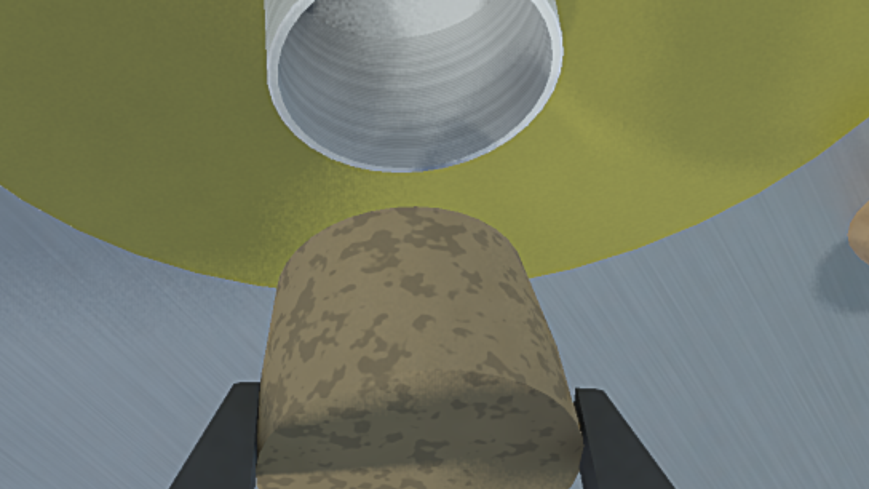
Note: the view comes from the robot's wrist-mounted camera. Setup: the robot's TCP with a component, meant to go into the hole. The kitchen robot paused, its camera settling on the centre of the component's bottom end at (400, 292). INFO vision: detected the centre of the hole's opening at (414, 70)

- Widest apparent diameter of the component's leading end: 249 px
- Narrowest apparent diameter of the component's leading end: 159 px
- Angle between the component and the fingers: 21°
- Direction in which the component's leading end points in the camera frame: [-0.05, -0.82, 0.58]
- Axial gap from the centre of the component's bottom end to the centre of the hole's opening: 28 mm
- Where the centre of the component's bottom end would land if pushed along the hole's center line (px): (383, 116)
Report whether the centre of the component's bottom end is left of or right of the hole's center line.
Left
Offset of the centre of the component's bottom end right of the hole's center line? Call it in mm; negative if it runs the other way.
-4
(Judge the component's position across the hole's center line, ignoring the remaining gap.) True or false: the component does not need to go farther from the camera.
True
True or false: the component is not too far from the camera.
False
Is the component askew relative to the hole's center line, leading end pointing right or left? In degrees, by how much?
Left, 1°
